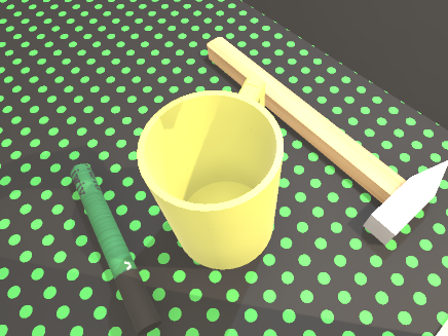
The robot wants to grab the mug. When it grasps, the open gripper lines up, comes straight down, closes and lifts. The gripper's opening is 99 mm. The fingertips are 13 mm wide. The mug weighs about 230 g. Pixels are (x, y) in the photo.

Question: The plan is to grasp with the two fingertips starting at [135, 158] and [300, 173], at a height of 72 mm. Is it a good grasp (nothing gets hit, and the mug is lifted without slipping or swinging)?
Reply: Yes
